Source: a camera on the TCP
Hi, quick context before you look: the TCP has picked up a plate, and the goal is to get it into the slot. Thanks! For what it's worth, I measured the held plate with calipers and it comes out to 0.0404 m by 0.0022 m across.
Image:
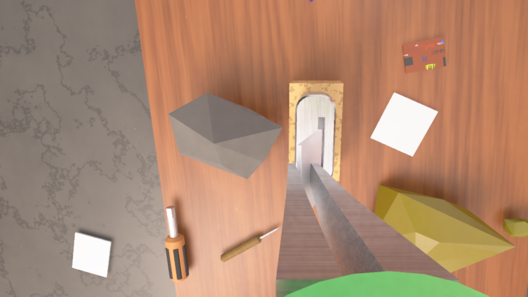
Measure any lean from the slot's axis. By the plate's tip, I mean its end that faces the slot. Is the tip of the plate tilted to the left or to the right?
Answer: The tip is tilted to the right.

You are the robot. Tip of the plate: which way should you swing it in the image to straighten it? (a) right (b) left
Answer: b

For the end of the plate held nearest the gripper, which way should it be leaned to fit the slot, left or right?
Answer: right

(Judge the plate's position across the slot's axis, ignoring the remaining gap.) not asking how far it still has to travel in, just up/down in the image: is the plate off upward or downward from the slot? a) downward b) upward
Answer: b

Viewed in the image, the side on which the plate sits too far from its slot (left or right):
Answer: Left

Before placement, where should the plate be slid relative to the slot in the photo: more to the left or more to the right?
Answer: It should be slid more to the right.
